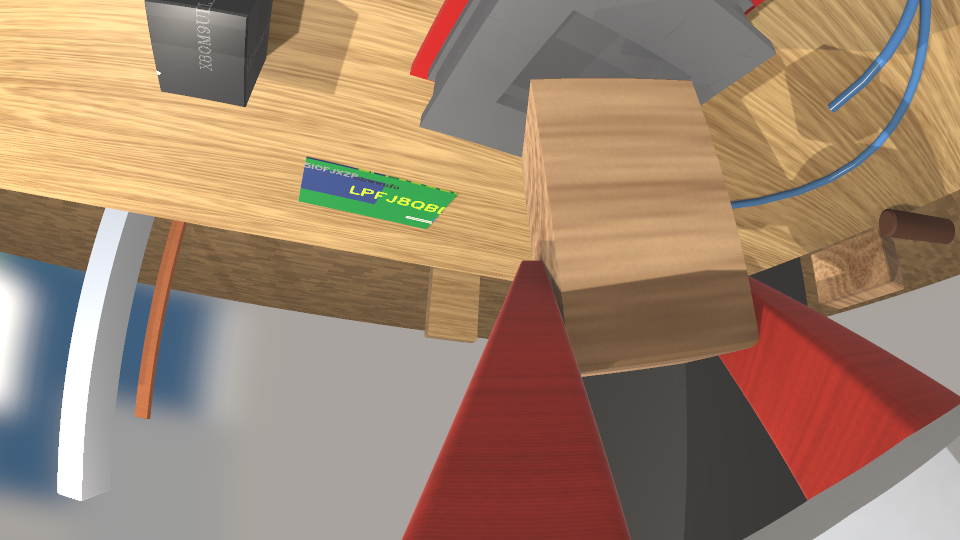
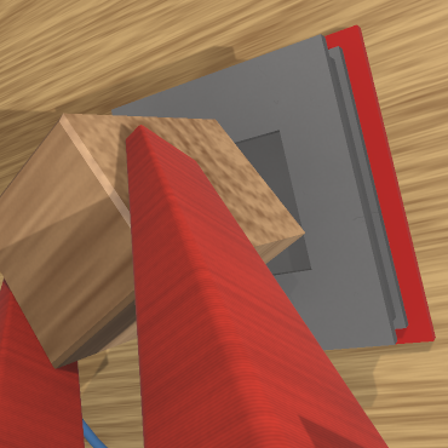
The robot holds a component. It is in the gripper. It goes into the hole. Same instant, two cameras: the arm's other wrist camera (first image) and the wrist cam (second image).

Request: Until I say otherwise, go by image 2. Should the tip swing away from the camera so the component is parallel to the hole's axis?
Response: Yes
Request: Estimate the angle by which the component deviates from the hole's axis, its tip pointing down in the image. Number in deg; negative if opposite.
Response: 0
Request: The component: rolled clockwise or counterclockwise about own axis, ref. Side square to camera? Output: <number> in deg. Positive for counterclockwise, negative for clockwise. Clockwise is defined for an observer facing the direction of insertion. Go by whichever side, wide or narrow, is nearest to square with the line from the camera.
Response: 28
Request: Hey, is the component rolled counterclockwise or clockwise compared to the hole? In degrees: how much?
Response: Counterclockwise, 26 degrees
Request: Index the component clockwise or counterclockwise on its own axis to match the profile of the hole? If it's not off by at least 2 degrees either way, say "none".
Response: Clockwise
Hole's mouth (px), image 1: [592, 87]
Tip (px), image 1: [598, 121]
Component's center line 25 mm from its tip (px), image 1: [615, 203]
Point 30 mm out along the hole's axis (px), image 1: [601, 173]
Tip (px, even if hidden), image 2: [210, 218]
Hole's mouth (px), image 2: [227, 213]
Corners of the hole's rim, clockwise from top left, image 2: [154, 165], [279, 129], [311, 269], [181, 289]
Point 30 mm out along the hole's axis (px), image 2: [187, 220]
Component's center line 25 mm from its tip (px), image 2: [162, 227]
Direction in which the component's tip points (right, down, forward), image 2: [0.69, -0.09, 0.72]
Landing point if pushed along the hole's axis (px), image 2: [227, 215]
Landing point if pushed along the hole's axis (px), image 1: [594, 86]
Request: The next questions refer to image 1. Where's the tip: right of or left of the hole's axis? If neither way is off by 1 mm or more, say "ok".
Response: ok
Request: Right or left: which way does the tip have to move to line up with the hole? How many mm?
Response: Left, 0.5 mm
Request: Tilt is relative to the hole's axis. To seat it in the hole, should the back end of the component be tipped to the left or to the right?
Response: left
